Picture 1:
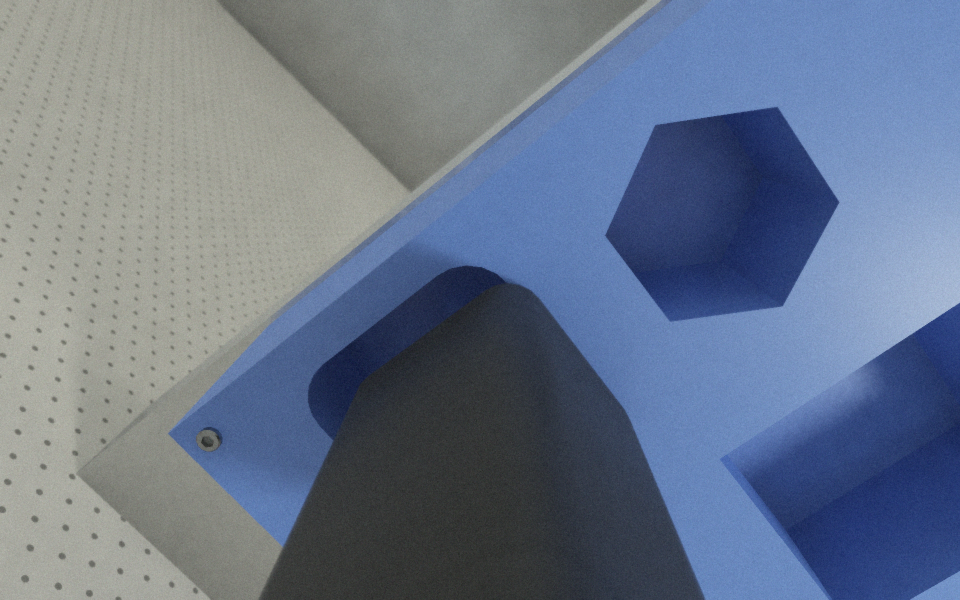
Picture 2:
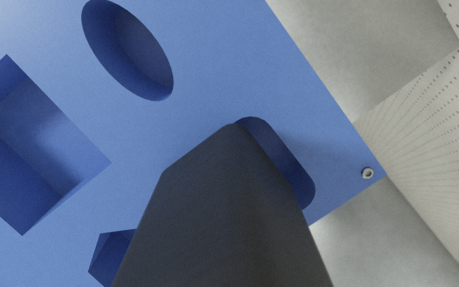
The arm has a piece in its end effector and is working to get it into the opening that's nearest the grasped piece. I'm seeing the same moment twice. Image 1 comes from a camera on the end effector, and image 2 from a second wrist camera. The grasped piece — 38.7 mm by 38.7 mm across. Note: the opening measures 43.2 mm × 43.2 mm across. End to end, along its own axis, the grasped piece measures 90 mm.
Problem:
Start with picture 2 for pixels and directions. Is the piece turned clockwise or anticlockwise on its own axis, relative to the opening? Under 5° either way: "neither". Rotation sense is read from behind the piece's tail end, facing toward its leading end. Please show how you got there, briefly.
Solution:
Across its leading end, its midline runs from [186, 216] to [269, 157]
Matched to the opening, that would run from [186, 217] to [269, 157]
So it's rolled about 1° clockwise
Final answer: neither
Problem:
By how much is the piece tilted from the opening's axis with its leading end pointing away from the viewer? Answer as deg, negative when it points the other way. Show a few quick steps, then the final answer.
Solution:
If it were straight, the piece would be seen about 25° from end-on
It's seen about 26° from end-on
Its tail end leans 26 - 25 = 1° away from the viewer, so its leading end points toward the viewer
Final answer: -1
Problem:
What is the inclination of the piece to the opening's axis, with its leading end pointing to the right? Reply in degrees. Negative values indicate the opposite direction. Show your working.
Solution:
Leading end at [226, 187]
30 mm back along its center line: [227, 235]
If it were straight, that would be at [226, 234]
The difference has a component of 0.8 px to the right
At about 3.55 px/mm, that's 0.8 / 3.55 = 0.2 mm
Its tail end leans asin(0.2 / 30) = 0° that way
Final answer: 0
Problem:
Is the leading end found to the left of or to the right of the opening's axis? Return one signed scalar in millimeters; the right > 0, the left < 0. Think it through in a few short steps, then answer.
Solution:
Leading end at [226, 187], opening at [244, 186]
Gap along the axis ≈ 1.7 mm
Pushed straight in, it lands at [226, 185]
Its miss has a component of 17.2 px to the left
Scale that way ≈ 2.69 px/mm
Offset = 17.2 / 2.69 = 6.4 mm
Final answer: -6.4
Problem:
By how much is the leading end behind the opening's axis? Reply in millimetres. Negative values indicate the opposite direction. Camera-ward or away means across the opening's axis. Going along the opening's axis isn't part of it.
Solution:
-0.6
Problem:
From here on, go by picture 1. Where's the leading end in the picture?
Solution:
[493, 416]
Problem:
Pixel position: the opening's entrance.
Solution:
[457, 410]
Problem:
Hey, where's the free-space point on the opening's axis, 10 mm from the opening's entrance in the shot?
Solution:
[454, 437]
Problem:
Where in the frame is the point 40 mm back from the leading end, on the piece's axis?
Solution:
[492, 559]
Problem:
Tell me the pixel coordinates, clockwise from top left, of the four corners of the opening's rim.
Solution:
[287, 392], [476, 245], [625, 428], [440, 554]
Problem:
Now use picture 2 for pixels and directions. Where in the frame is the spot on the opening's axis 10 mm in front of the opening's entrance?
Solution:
[245, 199]
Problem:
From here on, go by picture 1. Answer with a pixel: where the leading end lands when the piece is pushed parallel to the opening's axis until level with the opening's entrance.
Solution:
[493, 412]
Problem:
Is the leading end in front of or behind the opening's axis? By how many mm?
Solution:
behind, 0.1 mm
